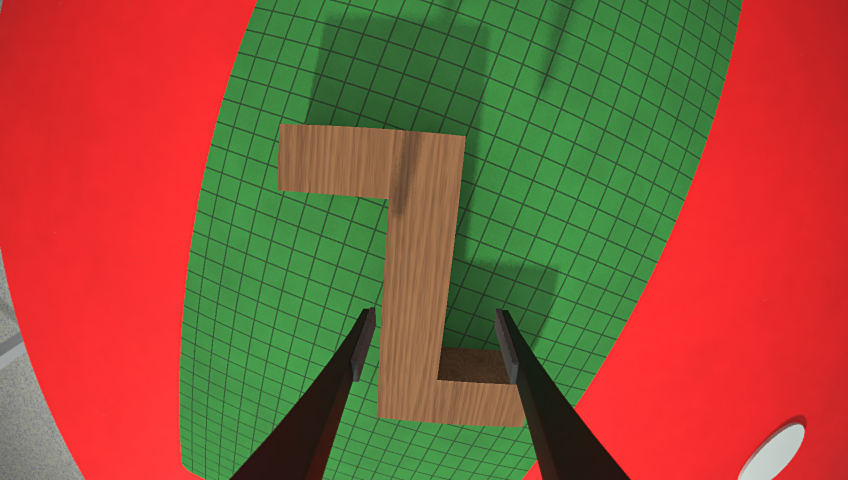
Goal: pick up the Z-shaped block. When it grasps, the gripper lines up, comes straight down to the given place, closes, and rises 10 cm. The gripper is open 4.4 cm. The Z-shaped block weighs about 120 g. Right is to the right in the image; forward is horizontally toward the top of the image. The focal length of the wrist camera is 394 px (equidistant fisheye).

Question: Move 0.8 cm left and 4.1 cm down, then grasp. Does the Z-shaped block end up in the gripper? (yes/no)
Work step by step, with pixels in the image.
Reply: Open fingertips: [371, 277] and [465, 278]
Their height above the table: 1.2 cm
Way in: clear.
The fingers overlap it by 2.0 cm from their tips.
Width at the pads: 2.7 cm
Once gripped, the pads press on it about 5° from head-on.
Weight: about 120 g
Center of mass: [416, 284], 0.2 cm horizontally from the middle of where it's gripped
The pads can hold that.
Answer: yes
